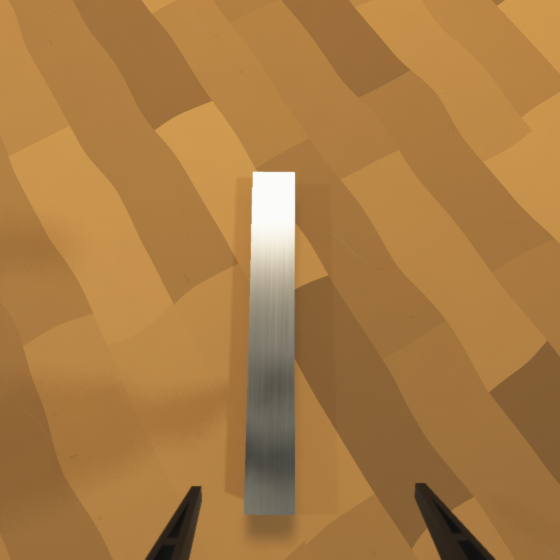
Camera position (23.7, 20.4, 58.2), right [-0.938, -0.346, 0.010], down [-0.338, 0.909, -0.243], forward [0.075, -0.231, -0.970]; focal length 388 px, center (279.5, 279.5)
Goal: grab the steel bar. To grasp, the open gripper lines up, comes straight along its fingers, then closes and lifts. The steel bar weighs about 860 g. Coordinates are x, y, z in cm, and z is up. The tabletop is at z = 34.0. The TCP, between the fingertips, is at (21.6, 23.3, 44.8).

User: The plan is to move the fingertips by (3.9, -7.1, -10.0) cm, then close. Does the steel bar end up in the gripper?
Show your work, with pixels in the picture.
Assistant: Open fingertips: (219, 300) and (328, 300)
Their height above the table: 0.9 cm
Way in: clear.
The fingers overlap it by 1.6 cm from their tips.
Width at the pads: 2.5 cm
Once gripped, the pads press on it head-on.
Weight: about 860 g
Center of mass: (272, 327)
The pads can hold that.
Answer: Yes.
